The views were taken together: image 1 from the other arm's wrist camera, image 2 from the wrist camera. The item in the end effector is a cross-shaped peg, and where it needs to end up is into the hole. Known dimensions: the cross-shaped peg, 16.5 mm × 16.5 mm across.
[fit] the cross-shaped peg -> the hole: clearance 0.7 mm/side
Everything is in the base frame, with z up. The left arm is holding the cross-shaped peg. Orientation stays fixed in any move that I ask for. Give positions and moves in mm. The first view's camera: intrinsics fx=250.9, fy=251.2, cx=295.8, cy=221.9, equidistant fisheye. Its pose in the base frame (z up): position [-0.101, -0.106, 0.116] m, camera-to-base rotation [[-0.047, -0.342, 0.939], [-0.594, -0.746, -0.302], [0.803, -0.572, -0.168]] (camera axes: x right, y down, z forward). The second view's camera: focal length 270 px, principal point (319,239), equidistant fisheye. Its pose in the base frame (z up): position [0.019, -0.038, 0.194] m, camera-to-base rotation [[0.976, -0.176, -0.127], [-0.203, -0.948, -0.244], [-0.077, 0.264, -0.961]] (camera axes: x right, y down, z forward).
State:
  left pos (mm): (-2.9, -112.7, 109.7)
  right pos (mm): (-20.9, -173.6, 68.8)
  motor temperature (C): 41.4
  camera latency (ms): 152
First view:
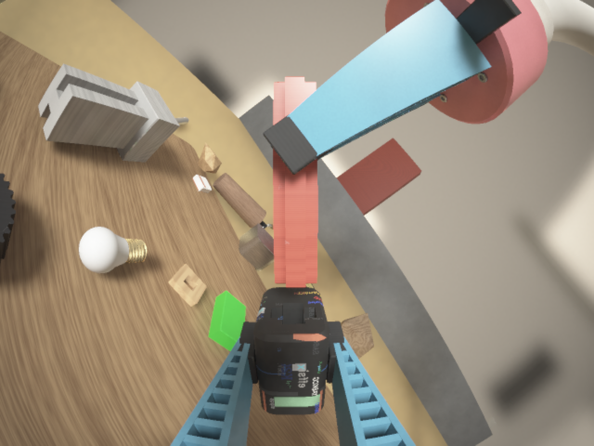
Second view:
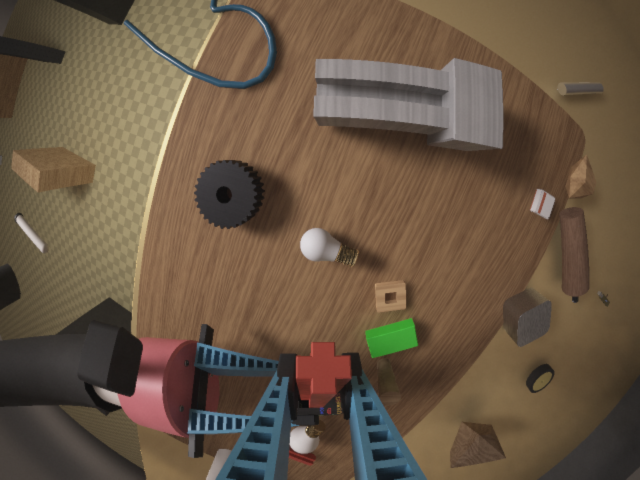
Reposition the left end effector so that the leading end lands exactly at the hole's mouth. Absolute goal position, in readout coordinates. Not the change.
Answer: (-11.1, -119.7, 102.7)
